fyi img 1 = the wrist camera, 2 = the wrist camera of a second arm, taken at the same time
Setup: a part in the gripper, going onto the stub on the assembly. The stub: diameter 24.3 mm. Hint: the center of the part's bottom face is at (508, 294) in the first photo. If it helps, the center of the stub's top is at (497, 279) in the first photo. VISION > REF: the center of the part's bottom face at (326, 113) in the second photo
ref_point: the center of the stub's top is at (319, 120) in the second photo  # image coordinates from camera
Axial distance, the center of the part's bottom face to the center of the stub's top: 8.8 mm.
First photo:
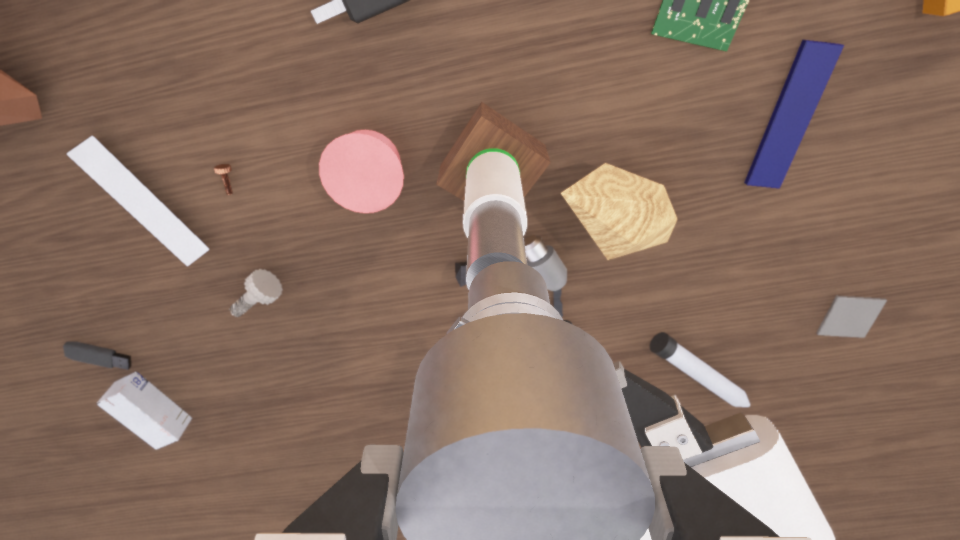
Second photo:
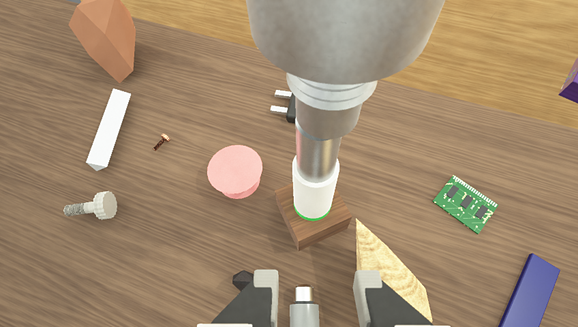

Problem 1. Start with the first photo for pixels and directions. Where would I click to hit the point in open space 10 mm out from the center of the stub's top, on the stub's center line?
(498, 294)

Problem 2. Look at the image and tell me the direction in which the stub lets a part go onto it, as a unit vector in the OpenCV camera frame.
[0.01, -0.53, 0.85]

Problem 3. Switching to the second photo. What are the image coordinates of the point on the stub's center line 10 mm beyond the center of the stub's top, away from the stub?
(321, 107)

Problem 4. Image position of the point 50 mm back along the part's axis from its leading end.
(338, 18)

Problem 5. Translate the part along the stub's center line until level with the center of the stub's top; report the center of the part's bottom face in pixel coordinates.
(325, 124)

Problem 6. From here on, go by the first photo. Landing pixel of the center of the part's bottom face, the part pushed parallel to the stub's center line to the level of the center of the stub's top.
(507, 281)

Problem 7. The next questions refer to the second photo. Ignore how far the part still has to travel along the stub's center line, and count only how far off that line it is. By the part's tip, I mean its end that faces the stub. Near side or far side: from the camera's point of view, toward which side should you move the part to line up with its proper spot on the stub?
Far side
